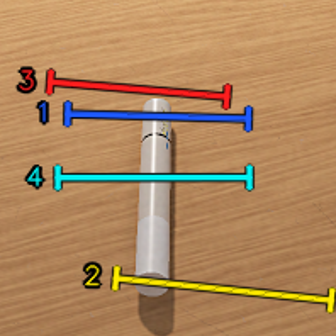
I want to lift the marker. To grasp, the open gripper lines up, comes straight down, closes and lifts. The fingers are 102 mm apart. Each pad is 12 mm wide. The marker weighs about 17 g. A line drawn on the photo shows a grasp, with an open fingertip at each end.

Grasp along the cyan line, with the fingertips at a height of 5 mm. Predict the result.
It's held firmly, and lifts cleanly.
